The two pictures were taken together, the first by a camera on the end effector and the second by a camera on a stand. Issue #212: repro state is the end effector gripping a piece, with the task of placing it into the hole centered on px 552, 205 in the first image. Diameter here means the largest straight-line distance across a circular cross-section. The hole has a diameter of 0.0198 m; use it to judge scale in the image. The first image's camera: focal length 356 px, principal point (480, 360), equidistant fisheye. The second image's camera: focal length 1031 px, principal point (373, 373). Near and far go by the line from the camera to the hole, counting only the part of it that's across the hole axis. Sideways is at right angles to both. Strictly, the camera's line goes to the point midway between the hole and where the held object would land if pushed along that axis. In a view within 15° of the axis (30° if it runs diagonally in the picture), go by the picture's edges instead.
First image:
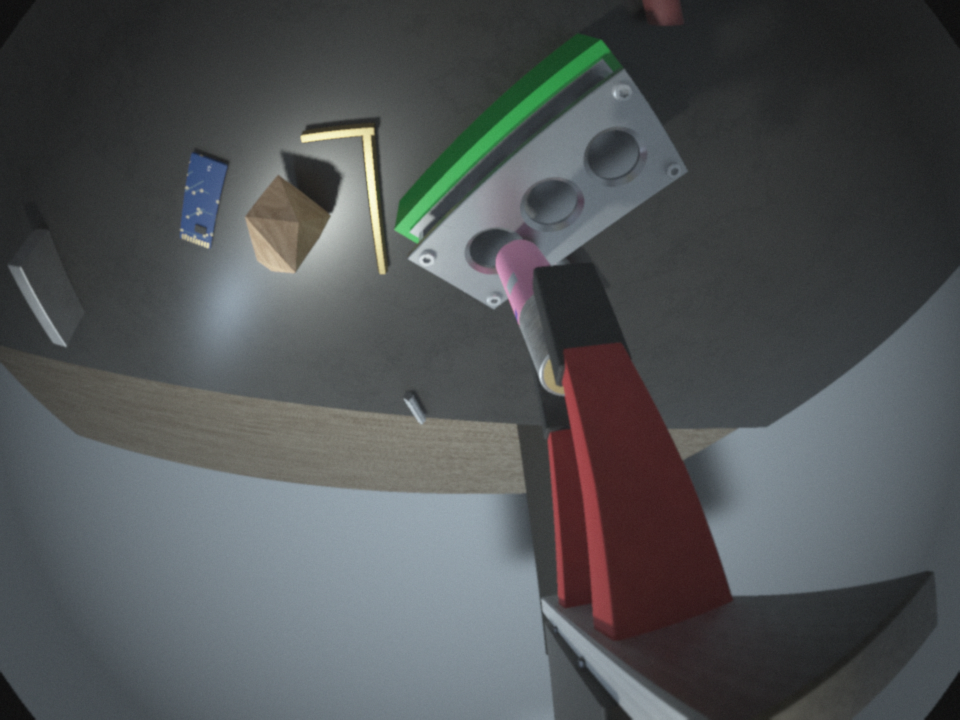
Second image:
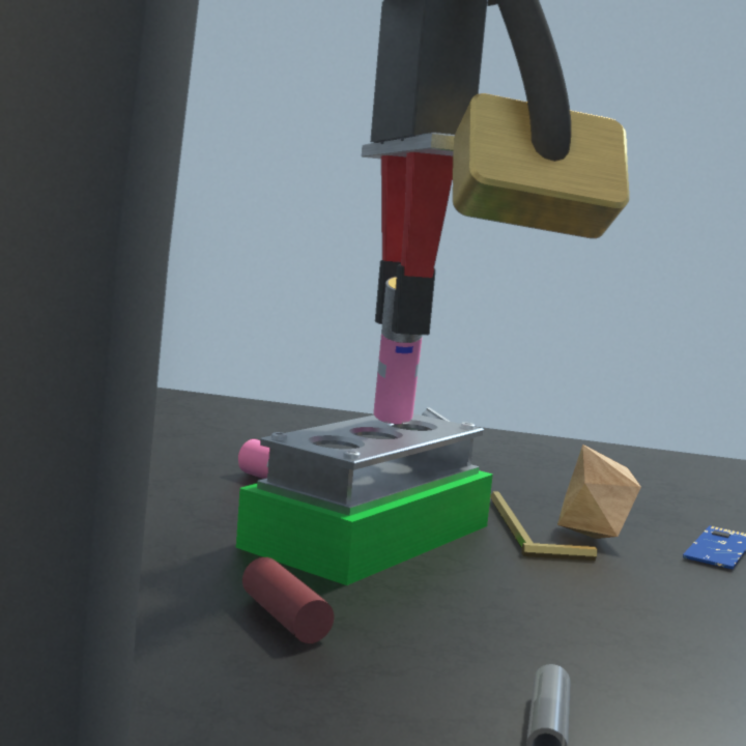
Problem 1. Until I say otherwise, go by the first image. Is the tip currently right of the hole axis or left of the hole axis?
left

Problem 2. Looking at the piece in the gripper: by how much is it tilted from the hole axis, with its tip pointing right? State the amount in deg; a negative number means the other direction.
-8

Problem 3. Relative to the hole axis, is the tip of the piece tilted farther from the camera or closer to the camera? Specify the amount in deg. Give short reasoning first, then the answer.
Tip at (518, 261)
10 mm back along its center line: (524, 272)
If it were straight, that would be at (523, 278)
The difference has a component of 5.2 px closer to the camera
At about 1.98 px/mm, that's 5.2 / 1.98 = 2.6 mm
Its back end leans asin(2.6 / 10) = 15° that way, so its tip points farther from the camera
Answer: farther, 15 degrees

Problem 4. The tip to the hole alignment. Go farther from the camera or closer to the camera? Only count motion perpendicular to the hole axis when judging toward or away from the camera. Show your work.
The first image: tip at (518, 261), hole at (552, 205)
The second image: tip at (393, 414), hole at (376, 433)
Let g be the gap along the axis, d the offset away from the first image's camera, and s the offset to the right in the first image
s ≈ -18.7 mm
In the first image it looks 14.5 mm out along the axis: 0.57 g + 0.82 d + 0.1 s = 14.5
In the second image it looks 9.0 mm out along the axis: 0.98 g + 0.18 d - 0.11 s = 9.0
Solving: g = 3.9 mm, d = 17.2 mm
Answer: closer
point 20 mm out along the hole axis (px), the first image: (567, 238)
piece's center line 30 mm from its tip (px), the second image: (399, 356)
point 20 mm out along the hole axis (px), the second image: (380, 388)
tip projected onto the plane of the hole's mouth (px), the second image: (392, 423)
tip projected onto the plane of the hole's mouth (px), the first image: (517, 255)
